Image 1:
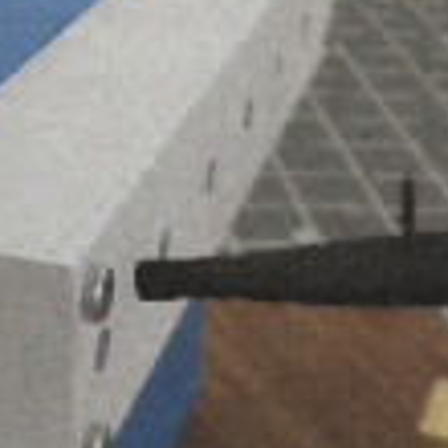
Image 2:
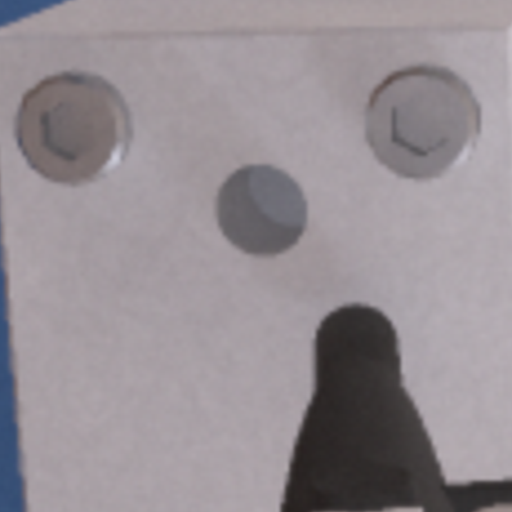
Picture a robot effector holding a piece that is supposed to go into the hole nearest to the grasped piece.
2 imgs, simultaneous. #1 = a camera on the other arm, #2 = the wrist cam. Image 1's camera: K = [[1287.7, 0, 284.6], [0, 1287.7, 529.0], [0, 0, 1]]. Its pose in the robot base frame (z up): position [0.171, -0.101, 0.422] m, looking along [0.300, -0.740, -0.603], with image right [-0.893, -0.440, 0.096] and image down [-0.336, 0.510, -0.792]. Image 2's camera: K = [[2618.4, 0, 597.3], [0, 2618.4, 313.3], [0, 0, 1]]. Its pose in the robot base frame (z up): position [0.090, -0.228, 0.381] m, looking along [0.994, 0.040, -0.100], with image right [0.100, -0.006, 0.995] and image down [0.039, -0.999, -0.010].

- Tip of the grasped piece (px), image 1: [139, 280]
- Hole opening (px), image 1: [102, 349]
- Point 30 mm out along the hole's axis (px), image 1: [351, 393]
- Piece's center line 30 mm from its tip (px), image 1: [388, 271]
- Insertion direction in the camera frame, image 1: [-0.98, -0.19, 0.09]
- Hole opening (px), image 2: [261, 210]
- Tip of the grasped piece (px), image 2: [356, 342]
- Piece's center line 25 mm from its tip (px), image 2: [364, 483]
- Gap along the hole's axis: 2 mm
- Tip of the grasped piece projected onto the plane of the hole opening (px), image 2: [363, 333]
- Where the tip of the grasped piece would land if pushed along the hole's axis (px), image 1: [121, 277]
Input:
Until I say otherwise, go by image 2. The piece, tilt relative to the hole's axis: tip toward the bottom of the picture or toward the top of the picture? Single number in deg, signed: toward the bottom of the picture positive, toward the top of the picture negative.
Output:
-2
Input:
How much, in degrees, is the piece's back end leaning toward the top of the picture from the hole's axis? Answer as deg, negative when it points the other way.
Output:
-2
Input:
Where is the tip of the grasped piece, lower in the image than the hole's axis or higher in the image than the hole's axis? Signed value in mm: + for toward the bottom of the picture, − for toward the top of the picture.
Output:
7
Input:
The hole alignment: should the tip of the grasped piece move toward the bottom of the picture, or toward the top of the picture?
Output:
Up
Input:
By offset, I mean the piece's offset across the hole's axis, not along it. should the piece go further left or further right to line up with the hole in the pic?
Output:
further left
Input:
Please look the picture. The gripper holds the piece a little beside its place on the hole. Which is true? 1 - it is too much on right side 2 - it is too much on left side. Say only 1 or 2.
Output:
1
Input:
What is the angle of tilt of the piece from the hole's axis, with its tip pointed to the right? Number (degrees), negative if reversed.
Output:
-11
